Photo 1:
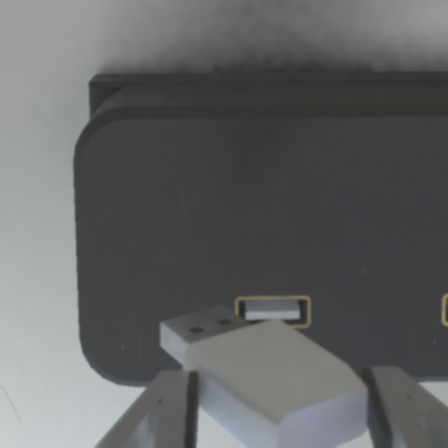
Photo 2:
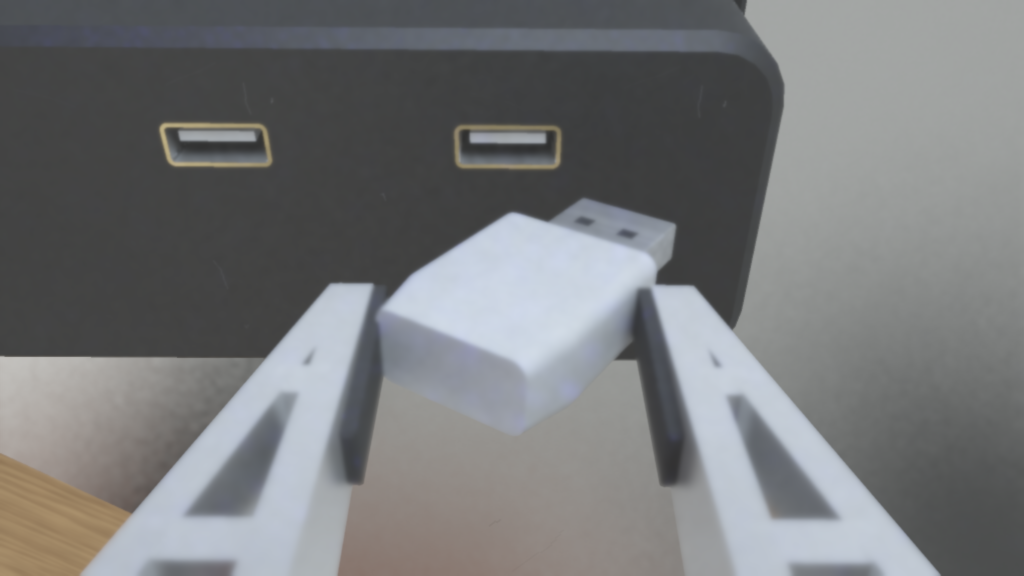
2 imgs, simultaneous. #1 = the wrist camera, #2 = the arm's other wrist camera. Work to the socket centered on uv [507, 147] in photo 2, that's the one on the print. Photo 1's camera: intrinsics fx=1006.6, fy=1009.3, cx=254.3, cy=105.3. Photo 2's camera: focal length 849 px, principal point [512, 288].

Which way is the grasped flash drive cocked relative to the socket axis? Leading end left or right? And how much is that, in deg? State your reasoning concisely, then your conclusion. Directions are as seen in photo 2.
Leading end at [626, 227]
30 mm back along its center line: [480, 345]
If it were straight, that would be at [664, 405]
The difference has a component of 176.8 px left
At about 11.24 px/mm, that's 176.8 / 11.24 = 15.7 mm
Its rear end leans asin(15.7 / 30) = 32° that way, so its leading end points right
Answer: 32 deg right
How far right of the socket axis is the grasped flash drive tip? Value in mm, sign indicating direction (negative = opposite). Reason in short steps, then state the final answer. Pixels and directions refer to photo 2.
Leading end at [626, 227], socket at [507, 147]
Gap along the axis ≈ 13.9 mm
Pushed straight in, it lands at [614, 171]
Its miss has a component of 103.9 px right
Scale that way ≈ 7.8 px/mm
Offset = 103.9 / 7.8 = 13.3 mm
Answer: +13.3
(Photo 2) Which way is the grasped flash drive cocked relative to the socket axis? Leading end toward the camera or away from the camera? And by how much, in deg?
11 deg away
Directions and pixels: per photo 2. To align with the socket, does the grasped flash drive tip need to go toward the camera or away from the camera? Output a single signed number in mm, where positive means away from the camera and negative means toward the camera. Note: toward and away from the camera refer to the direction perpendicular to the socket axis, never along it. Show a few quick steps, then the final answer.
Photo 2: leading end at [626, 227], socket at [507, 147]
Photo 1: leading end at [191, 325], socket at [272, 312]
Let g be the gap along the axis, d the offset away from photo 2's camera, and s the offset to the right in photo 2
s ≈ 13.3 mm
In photo 2 it looks 9.1 mm out along the axis: 0.44 g + 0.89 d - 0.12 s = 9.1
In photo 1 it looks 0.3 mm out along the axis: 0.36 g - 0.93 d + 0.01 s = 0.3
Solving: g = 13.8 mm, d = 5.2 mm
Answer: -5.2
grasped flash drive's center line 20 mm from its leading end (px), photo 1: [262, 378]
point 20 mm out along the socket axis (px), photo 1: [279, 358]
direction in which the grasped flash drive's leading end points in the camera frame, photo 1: [-0.57, -0.22, 0.79]
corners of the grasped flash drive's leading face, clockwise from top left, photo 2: [582, 196], [676, 223], [671, 259], [579, 231]
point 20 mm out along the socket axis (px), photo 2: [507, 229]
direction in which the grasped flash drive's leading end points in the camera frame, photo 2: [0.54, -0.41, 0.74]
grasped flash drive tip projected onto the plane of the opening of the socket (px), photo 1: [194, 295]
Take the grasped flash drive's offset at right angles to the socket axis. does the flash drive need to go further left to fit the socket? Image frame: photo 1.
no
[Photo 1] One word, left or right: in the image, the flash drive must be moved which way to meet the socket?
right
